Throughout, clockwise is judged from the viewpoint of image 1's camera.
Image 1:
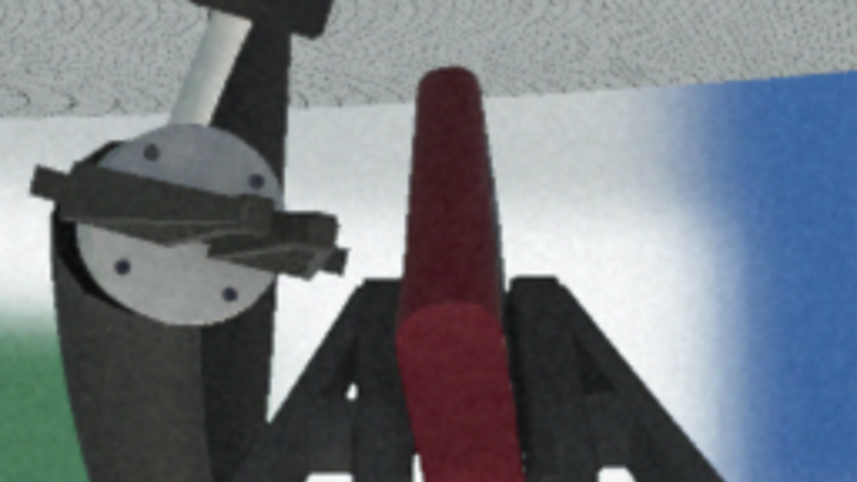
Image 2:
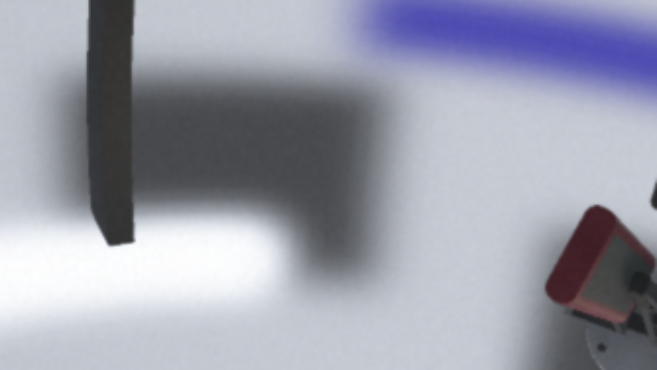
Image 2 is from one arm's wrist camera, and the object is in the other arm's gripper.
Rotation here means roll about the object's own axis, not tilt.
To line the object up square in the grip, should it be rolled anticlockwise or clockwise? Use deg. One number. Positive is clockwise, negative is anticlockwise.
9.1

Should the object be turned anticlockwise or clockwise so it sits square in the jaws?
Clockwise
